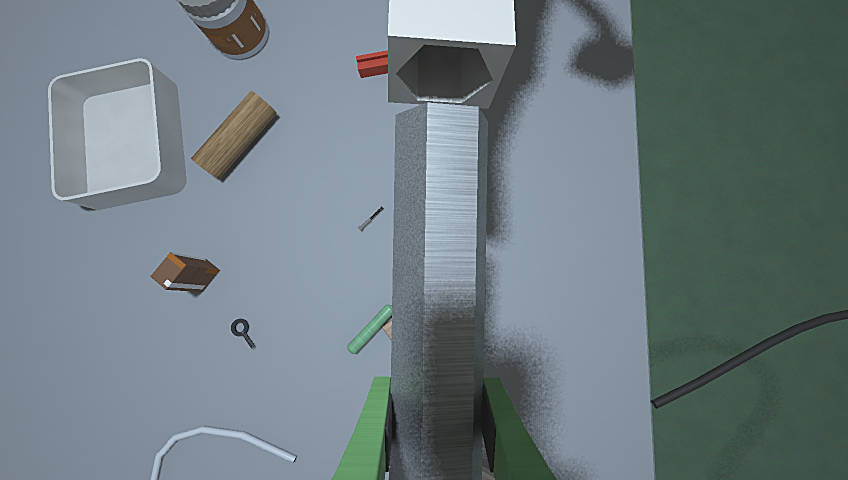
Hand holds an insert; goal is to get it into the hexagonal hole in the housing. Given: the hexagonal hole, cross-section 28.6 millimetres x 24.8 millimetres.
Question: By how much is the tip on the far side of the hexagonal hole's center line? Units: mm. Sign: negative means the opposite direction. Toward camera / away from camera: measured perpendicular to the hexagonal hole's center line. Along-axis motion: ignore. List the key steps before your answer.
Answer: Tip at [442, 118], hexagonal hole at [444, 76]
Gap along the axis ≈ 11.3 mm
Pushed straight in, it lands at [442, 84]
Its miss has a component of 7.5 px away from the camera
Scale that way ≈ 2.15 px/mm
Offset = 7.5 / 2.15 = 3.5 mm
So: +3.5
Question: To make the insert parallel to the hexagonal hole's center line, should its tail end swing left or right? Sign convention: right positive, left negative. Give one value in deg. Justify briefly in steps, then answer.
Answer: Tip at [442, 118]
50 mm back along its center line: [439, 289]
If it were straight, that would be at [441, 289]
The difference has a component of 2.4 px left
At about 3.62 px/mm, that's 2.4 / 3.62 = 0.7 mm
Its tail end leans asin(0.7 / 50) = 1° that way, so its tip points right
So: +1
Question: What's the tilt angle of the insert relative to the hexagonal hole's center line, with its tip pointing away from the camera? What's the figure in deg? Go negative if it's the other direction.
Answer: -14
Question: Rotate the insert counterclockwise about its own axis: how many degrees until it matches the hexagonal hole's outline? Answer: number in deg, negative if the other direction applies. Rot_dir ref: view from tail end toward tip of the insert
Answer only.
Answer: +6
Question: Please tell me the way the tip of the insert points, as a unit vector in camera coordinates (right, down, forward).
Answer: [0.02, -1.00, 0.00]
